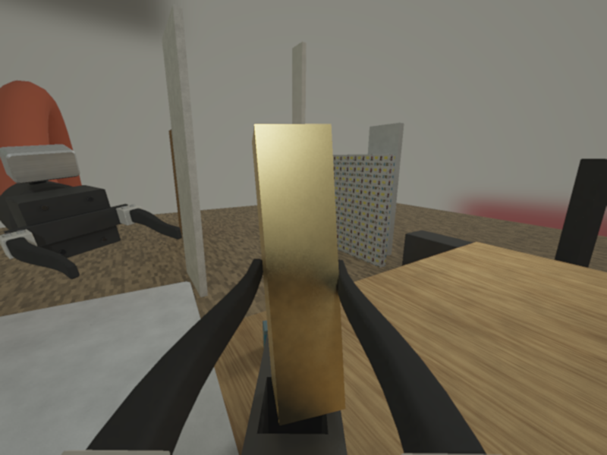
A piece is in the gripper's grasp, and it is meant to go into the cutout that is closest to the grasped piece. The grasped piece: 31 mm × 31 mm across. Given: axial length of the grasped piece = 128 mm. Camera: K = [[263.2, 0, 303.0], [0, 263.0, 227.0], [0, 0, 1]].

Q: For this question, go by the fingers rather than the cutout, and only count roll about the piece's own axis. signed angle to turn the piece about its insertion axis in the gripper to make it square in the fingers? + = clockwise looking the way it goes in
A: +13°

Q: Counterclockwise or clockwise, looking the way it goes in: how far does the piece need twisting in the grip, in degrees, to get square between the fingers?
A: clockwise, 13 degrees

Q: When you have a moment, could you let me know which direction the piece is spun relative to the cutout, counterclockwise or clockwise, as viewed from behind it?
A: Counterclockwise

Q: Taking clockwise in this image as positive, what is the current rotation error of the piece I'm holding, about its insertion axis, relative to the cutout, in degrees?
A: -13°

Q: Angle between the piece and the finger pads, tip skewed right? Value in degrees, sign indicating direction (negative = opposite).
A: +4

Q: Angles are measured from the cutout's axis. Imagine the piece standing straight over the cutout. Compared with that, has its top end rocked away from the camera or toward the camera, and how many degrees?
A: Away from the camera, 8 degrees.

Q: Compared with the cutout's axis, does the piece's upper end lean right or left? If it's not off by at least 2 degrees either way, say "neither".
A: Left

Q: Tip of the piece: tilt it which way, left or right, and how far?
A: 4° to the left
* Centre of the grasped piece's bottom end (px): [305, 392]
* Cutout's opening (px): [294, 402]
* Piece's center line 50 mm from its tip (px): [299, 298]
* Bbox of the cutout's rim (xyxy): [256, 376, 328, 434]
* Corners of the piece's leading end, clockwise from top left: [271, 379], [325, 367], [345, 408], [279, 425]
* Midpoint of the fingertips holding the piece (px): [298, 267]
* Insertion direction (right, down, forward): [-0.01, 0.97, 0.25]
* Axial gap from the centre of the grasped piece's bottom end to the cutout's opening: 6.1 mm
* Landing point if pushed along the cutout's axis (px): [305, 402]
